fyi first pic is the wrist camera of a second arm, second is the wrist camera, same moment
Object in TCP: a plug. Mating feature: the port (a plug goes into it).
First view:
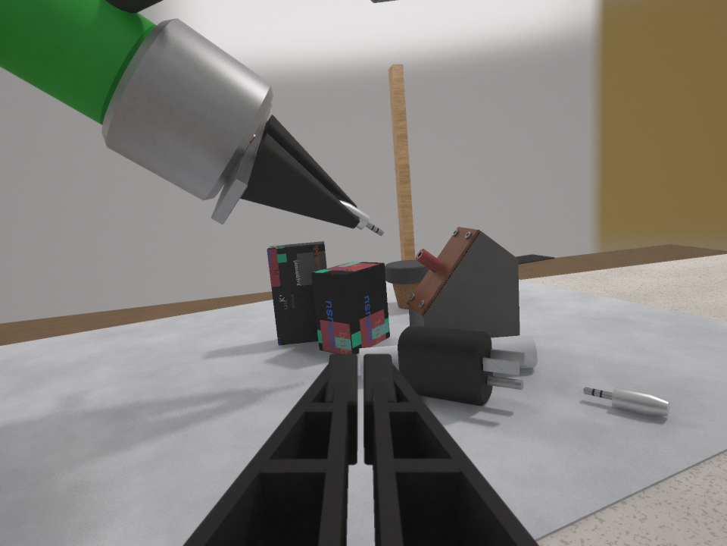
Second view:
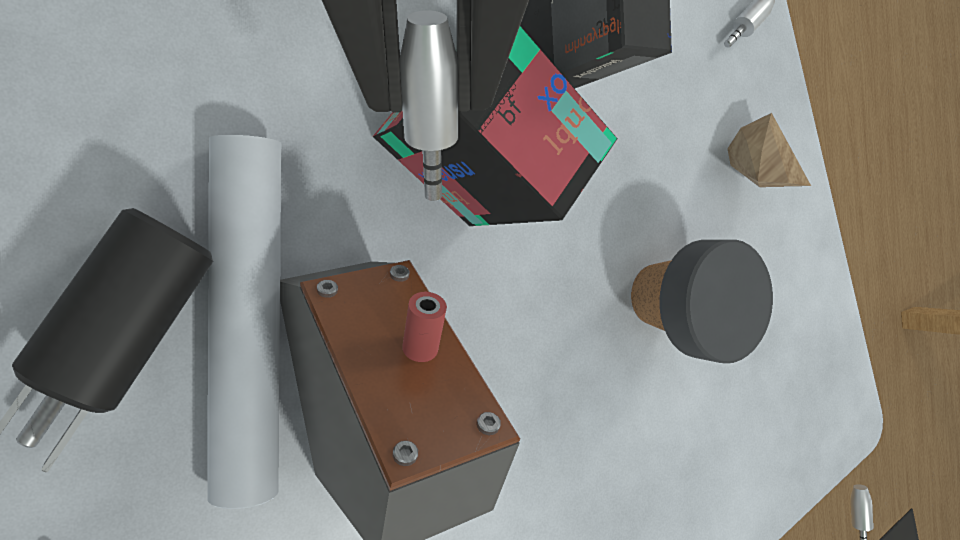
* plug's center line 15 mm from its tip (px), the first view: [363, 221]
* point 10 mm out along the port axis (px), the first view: [407, 245]
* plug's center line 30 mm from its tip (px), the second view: [428, 52]
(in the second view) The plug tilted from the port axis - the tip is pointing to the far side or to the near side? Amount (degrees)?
far side, 1°
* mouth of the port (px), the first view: [419, 254]
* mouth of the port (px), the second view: [427, 305]
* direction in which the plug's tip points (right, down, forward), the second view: [-0.02, 0.74, 0.68]
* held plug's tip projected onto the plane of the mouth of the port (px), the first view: [417, 258]
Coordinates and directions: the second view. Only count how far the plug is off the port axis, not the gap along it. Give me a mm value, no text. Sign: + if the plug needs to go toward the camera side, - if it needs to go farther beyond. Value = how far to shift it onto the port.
2
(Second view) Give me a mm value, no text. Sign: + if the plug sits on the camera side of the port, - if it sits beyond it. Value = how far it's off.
-2
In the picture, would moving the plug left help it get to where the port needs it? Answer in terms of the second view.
No
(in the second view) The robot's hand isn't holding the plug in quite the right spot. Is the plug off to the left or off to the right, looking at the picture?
It's off to the left.
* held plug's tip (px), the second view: [433, 197]
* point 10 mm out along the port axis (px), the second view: [433, 273]
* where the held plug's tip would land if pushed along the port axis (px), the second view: [417, 297]
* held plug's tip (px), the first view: [382, 233]
